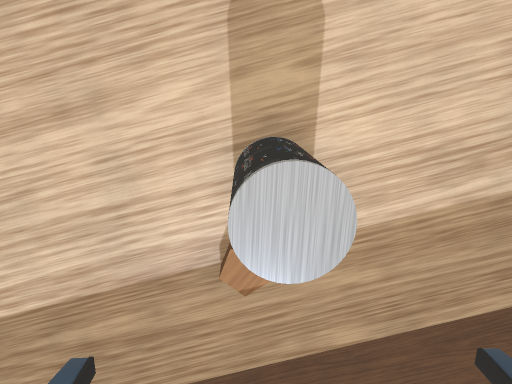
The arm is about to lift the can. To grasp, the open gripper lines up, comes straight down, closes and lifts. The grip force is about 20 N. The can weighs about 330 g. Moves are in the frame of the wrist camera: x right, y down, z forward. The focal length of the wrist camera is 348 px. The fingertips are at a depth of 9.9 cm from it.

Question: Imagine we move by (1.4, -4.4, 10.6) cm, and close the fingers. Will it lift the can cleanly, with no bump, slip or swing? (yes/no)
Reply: yes

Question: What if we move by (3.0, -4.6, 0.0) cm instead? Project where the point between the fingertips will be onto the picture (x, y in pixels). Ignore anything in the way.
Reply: (394, 197)

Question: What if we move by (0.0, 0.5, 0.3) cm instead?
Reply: (287, 372)

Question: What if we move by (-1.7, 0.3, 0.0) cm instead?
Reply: (229, 370)
